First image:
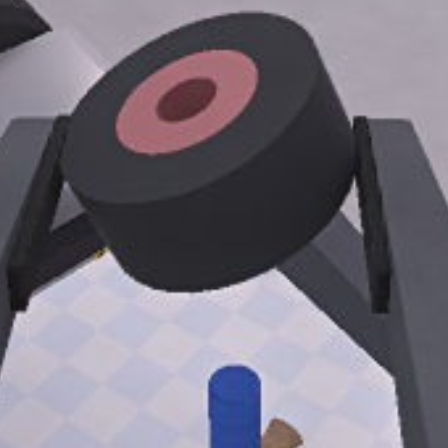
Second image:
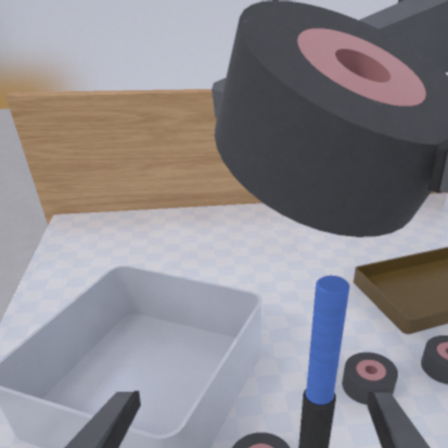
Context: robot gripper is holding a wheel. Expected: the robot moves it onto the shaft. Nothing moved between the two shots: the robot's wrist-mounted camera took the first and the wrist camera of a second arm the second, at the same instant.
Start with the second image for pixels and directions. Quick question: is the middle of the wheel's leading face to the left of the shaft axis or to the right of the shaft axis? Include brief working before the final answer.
Leading end at (319, 163), shaft at (332, 283)
Gap along the axis ≈ 31.9 mm
Pushed straight on, it lands at (308, 297)
Its miss has a component of 22.8 px to the left
Scale that way ≈ 4.09 px/mm
Offset = 22.8 / 4.09 = 5.6 mm
So: Left

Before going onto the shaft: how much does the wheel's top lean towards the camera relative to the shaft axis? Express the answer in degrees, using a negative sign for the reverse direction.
12

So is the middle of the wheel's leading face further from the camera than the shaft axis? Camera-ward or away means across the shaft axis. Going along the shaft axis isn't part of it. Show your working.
The second image: leading end at (319, 163), shaft at (332, 283)
The first image: leading end at (234, 189), shaft at (234, 382)
Let g be the gap along the axis, d the offset away from the second image's camera, and s the offset to the right in the second image
s ≈ -5.6 mm
In the second image it looks 22.8 mm out along the axis: 0.84 g + 0.54 d + 0.02 s = 22.8
In the first image it looks 28.2 mm out along the axis: 0.67 g - 0.6 d - 0.43 s = 28.2
Solving: g = 32.0 mm, d = -7.3 mm
So: No

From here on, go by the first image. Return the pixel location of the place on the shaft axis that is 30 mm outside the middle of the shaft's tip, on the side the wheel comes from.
(232, 238)

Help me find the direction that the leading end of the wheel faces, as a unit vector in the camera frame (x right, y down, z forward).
[0.37, 0.81, 0.46]

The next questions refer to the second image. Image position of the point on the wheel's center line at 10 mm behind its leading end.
(340, 115)

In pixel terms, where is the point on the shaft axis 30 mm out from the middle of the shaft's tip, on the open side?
(347, 162)

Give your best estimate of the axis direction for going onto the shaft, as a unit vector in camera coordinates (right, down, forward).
[-0.02, 0.78, 0.63]

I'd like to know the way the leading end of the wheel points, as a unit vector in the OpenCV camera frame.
[-0.30, 0.57, 0.76]

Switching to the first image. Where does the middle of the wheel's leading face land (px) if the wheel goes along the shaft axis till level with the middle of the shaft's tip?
(235, 339)

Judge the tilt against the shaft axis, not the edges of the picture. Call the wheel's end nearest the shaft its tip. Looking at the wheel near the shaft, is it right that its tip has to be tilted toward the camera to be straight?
Yes

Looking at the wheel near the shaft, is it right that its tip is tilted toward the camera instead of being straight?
No
